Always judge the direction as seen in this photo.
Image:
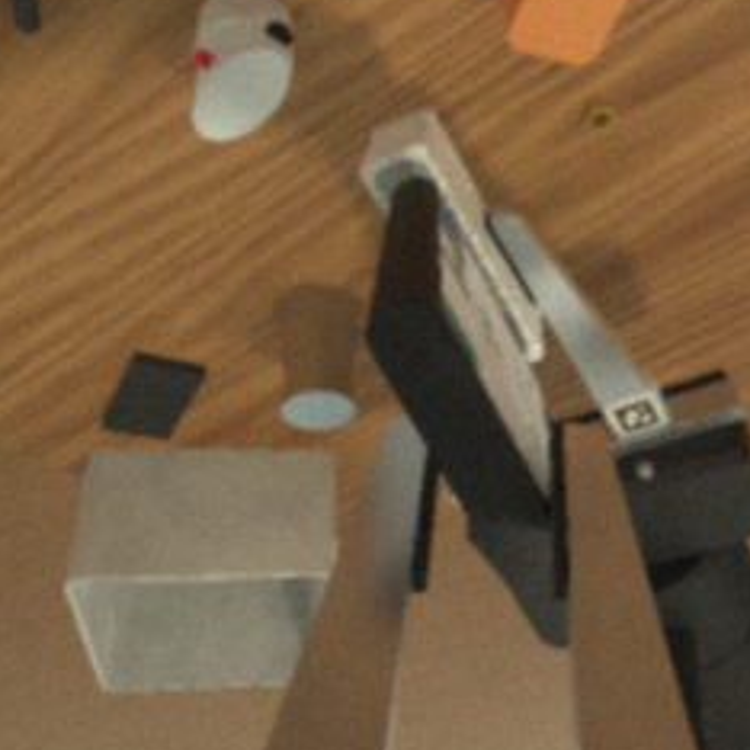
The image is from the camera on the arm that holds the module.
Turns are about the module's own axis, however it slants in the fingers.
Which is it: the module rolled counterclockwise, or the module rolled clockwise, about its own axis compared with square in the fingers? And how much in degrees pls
29° counterclockwise
